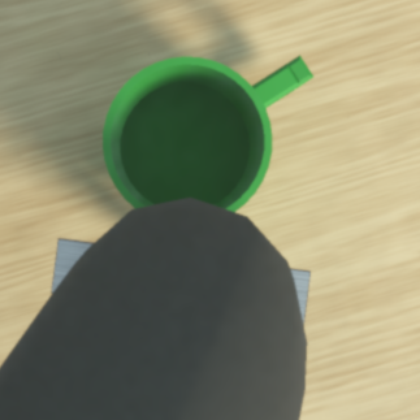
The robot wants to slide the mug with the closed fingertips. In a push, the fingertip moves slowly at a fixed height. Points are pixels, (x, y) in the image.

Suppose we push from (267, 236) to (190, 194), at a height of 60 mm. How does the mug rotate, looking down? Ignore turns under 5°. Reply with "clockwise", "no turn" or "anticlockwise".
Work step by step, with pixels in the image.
In the image, it goes mostly left.
The center of mass is at (196, 138).
The push's line passes below the center of mass.
Pushing left, below the center of mass, turns it clockwise.
Answer: clockwise
